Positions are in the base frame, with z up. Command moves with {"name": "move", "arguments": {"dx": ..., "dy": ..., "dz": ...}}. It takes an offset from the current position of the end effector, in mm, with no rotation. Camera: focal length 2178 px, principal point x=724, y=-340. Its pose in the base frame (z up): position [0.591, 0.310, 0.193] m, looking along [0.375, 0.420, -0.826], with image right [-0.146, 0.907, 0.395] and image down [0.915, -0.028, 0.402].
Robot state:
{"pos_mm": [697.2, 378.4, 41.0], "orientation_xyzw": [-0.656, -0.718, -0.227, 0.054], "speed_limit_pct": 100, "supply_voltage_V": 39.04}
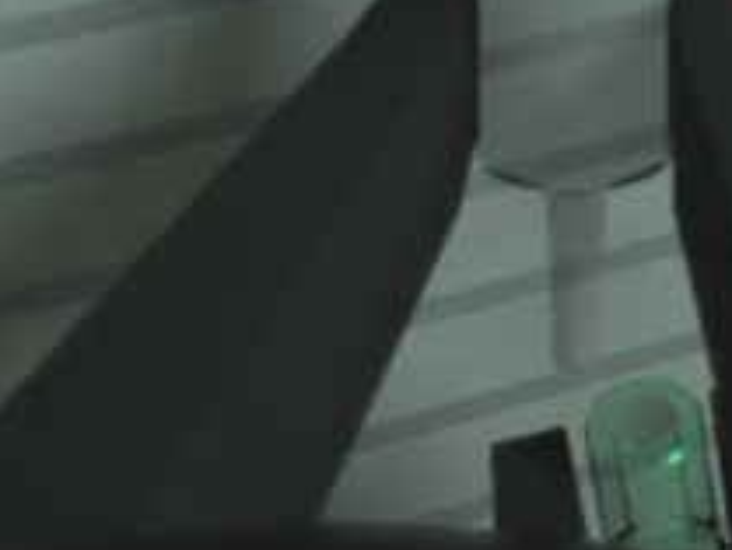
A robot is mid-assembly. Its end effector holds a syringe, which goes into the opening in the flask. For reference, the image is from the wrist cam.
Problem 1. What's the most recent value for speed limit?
100%

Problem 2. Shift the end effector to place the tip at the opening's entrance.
{"name": "move", "arguments": {"dx": 5.4, "dy": 6.0, "dz": 3.2}}
